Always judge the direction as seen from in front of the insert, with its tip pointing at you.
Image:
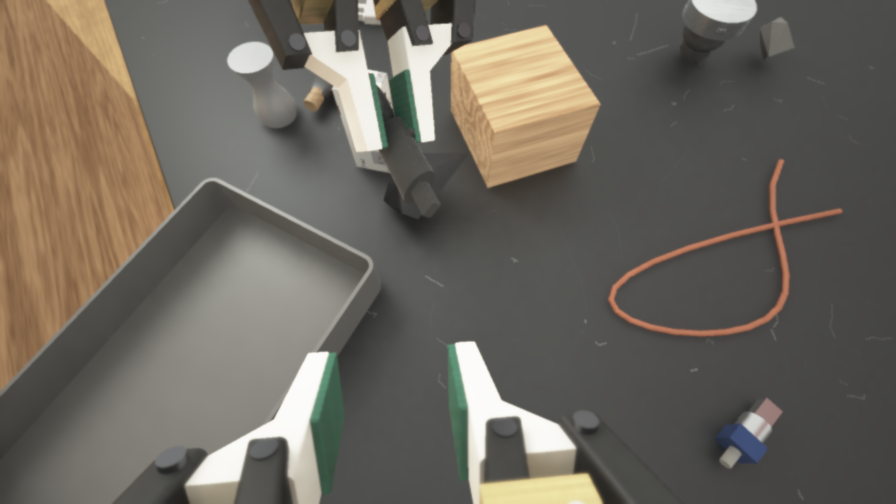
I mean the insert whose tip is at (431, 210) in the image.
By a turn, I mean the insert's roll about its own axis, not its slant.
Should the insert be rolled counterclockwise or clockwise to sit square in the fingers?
counterclockwise
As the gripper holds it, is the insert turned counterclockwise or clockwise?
clockwise
